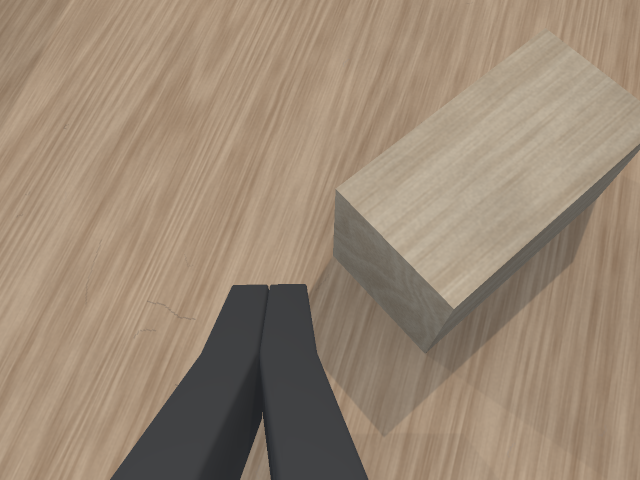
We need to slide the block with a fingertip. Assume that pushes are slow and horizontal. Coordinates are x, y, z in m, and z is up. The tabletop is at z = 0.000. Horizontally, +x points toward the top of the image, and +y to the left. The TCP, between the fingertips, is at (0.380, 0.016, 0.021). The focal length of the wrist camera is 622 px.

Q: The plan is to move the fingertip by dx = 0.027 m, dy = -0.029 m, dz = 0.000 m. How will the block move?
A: It slides, and turns clockwise by about 15° (seen from above).
